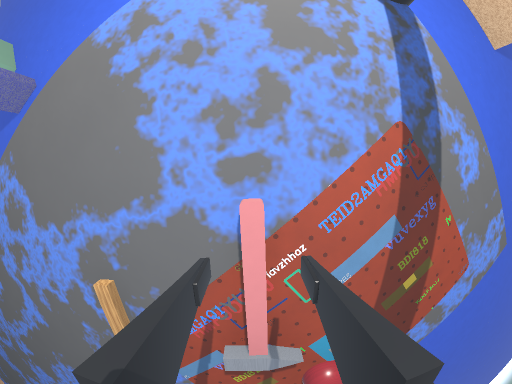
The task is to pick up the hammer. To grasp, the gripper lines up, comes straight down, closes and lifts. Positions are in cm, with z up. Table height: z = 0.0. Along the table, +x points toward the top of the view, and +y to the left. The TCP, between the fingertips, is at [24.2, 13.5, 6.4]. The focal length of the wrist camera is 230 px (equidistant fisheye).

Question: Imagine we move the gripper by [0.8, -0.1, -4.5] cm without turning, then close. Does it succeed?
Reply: No

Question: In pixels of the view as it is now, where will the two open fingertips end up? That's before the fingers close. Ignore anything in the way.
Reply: [221, 233] and [291, 232]

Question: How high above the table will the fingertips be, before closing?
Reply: 1.9 cm

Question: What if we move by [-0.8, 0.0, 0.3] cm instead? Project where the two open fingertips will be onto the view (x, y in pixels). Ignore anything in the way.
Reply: [210, 280] and [300, 278]

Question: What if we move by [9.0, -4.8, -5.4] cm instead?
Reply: [280, 130] and [345, 132]

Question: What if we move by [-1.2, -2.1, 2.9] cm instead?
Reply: [241, 309] and [345, 302]

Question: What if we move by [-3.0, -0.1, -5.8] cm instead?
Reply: [225, 269] and [287, 268]
